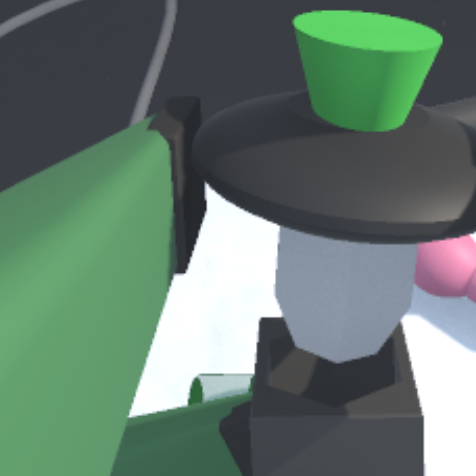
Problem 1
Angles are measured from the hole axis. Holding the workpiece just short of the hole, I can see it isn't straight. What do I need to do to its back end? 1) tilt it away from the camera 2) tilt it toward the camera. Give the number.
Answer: 2
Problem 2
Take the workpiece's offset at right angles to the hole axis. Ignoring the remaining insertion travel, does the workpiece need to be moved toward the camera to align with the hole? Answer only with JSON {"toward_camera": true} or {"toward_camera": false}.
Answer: {"toward_camera": false}
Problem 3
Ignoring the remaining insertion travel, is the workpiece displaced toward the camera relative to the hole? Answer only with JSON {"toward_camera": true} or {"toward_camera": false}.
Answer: {"toward_camera": true}
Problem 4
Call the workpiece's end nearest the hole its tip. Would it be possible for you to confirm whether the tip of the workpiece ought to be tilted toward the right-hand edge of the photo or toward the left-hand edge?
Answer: It ought to be tilted toward the right-hand edge.
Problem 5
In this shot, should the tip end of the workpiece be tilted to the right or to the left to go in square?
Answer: It should be tilted to the right.
